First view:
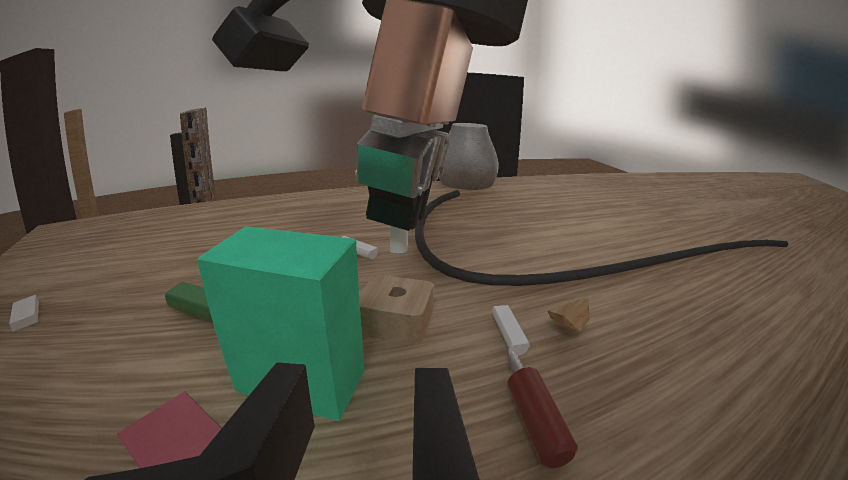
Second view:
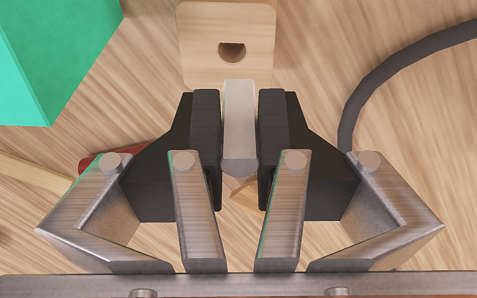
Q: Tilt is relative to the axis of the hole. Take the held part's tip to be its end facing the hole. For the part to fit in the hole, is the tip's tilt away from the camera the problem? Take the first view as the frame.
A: No
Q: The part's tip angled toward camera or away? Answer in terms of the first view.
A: toward
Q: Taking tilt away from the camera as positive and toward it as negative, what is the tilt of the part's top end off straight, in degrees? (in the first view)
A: +4.4°
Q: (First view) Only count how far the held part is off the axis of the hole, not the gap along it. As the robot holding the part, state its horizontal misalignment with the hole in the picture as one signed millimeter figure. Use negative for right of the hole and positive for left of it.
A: -0.9 mm
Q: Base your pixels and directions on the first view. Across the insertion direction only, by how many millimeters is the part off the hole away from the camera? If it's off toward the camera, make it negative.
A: +4.0 mm
